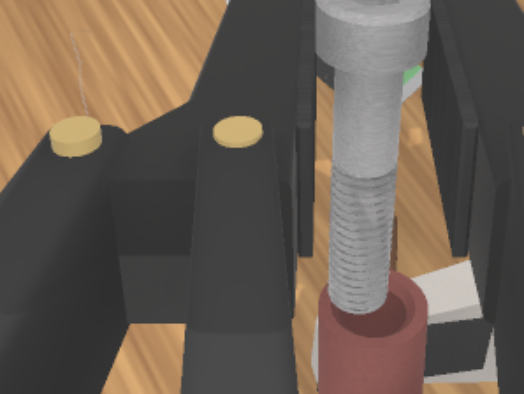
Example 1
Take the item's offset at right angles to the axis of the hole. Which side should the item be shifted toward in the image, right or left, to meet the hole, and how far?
Right, 2.6 mm

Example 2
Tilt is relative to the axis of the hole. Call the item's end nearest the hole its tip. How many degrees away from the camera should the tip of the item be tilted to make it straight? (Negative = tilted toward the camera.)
-2°

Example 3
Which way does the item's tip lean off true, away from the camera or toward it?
Away

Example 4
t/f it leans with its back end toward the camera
true

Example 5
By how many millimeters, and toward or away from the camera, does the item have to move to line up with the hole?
1.7 mm toward the camera.

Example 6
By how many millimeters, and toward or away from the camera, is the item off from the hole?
1.7 mm away from the camera.
